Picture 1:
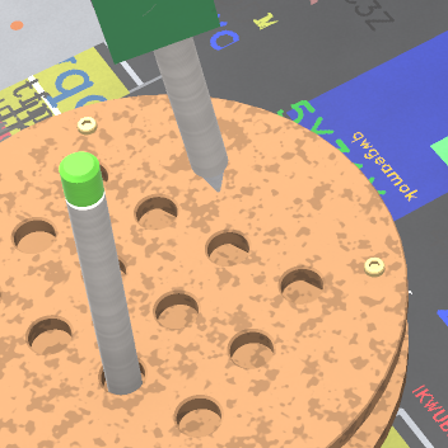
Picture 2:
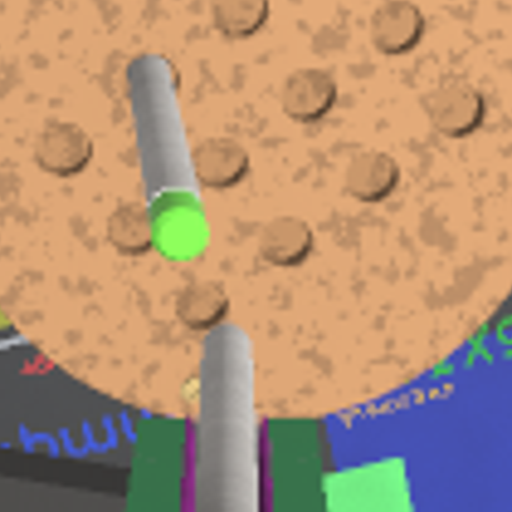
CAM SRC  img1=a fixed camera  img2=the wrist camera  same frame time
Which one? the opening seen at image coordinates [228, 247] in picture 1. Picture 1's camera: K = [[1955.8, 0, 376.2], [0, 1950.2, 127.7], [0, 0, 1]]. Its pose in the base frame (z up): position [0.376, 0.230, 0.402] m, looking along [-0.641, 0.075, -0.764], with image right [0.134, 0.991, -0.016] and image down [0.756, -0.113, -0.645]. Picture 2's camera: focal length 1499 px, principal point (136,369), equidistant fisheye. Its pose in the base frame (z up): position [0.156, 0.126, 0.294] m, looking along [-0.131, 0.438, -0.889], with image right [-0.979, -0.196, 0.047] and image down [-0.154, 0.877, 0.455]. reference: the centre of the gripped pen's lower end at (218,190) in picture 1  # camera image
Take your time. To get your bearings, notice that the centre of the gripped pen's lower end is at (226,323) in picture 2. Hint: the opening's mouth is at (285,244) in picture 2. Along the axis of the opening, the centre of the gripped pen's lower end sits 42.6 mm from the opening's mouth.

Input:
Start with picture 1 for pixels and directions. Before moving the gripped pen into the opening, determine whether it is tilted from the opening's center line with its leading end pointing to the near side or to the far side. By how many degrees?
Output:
7° to the far side

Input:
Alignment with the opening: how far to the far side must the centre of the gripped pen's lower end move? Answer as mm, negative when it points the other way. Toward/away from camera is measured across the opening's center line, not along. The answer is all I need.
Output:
16.4

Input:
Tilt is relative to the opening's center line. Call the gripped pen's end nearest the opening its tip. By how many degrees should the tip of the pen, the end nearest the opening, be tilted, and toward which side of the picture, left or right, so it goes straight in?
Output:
5° to the left

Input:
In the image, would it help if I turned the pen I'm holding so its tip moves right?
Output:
No
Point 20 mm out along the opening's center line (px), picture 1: (221,196)
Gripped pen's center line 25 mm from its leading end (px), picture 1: (199,129)
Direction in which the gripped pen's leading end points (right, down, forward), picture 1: [0.09, 0.53, 0.84]
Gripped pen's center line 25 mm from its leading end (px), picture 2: (226,377)
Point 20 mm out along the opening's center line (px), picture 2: (300,286)
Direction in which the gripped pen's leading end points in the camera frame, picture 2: [0.06, -0.35, 0.93]
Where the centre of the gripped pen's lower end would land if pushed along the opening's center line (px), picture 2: (204,228)
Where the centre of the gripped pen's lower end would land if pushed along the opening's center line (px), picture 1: (232,303)
